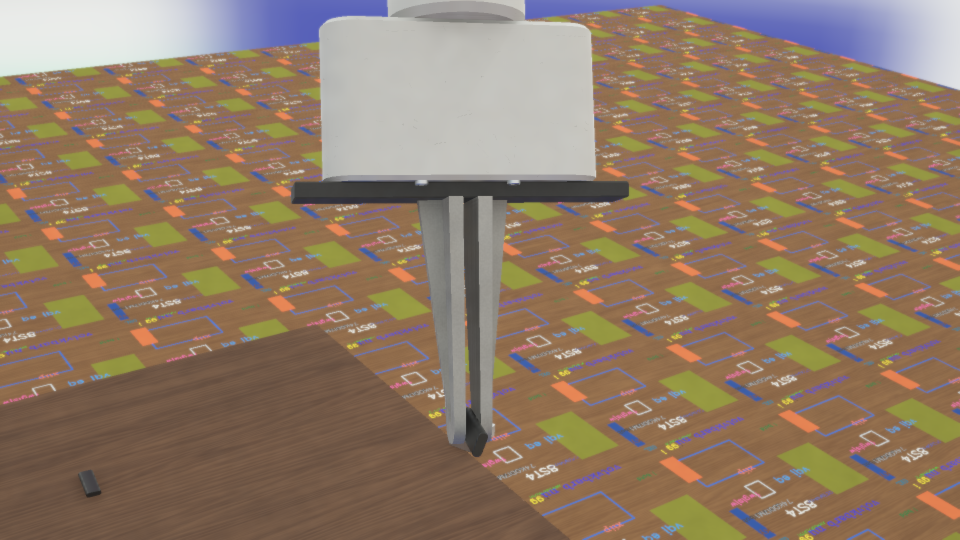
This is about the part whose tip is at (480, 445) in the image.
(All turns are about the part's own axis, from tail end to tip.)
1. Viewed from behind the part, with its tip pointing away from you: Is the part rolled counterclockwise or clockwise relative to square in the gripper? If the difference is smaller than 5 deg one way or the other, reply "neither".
Counterclockwise

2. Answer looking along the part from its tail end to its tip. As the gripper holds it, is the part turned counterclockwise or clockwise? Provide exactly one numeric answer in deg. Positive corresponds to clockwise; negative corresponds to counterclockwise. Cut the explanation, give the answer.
-18
